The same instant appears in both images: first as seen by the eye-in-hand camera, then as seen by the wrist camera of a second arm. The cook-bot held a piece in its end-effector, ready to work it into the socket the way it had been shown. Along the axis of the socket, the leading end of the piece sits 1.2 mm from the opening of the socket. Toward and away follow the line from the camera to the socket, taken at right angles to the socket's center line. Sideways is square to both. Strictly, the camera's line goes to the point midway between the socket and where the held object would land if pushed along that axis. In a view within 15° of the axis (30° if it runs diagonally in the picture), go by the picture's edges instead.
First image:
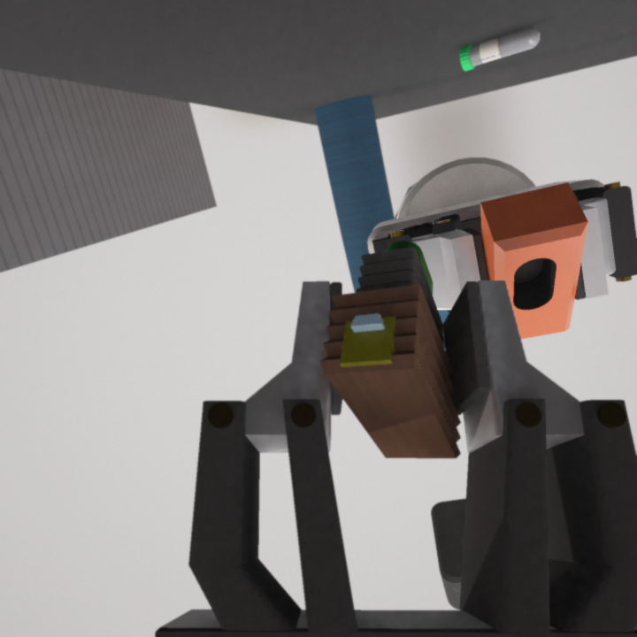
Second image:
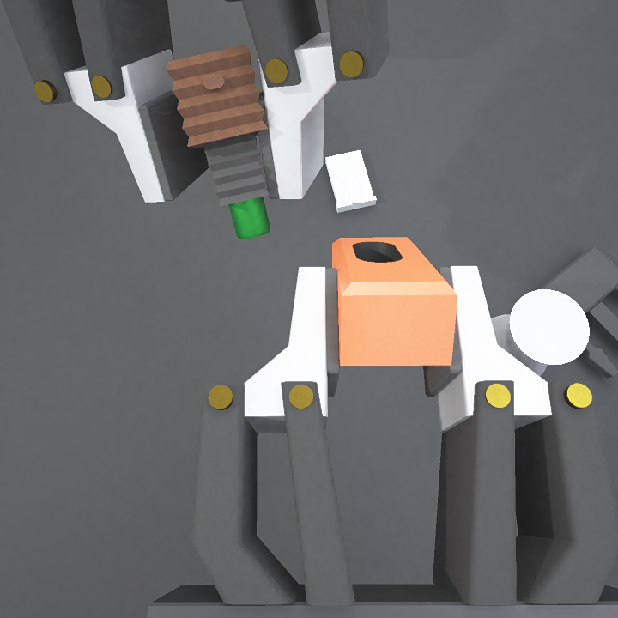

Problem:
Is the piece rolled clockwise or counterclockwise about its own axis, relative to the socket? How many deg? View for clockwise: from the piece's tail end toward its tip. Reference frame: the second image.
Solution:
7 degrees counterclockwise

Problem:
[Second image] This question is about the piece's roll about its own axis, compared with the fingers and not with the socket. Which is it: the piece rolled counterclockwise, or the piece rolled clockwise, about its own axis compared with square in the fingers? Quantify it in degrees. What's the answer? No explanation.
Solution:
22 degrees counterclockwise

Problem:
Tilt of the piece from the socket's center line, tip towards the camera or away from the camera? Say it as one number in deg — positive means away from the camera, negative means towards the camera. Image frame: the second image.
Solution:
-1

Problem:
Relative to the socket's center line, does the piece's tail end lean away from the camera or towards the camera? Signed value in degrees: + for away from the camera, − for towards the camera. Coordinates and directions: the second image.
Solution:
1

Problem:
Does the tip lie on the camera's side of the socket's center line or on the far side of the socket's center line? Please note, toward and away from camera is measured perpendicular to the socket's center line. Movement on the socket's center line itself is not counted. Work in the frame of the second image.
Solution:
Far side

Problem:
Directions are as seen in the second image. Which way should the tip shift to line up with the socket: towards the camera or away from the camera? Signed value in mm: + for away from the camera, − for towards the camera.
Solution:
-18

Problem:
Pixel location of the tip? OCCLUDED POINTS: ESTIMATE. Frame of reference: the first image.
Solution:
[409, 267]

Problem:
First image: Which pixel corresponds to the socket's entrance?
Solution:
[534, 285]

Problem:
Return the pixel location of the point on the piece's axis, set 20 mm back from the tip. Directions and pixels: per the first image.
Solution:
[404, 335]

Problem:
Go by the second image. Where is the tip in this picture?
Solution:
[254, 231]

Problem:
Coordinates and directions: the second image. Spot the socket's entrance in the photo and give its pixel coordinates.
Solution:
[376, 251]

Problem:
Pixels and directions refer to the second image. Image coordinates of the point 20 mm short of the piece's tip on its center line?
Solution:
[234, 154]

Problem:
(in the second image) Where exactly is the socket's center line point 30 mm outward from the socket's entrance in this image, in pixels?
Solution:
[381, 112]

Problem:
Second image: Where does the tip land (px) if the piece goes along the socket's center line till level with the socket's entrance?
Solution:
[254, 236]

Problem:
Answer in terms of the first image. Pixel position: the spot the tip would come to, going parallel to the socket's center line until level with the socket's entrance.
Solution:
[409, 263]

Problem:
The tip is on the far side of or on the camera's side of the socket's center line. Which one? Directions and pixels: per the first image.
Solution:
Camera's side
